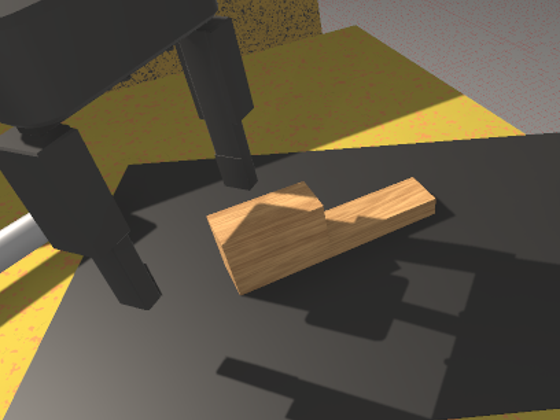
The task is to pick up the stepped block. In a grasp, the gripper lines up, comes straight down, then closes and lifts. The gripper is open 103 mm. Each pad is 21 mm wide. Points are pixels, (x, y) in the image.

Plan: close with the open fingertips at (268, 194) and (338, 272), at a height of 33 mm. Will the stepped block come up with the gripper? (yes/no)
yes
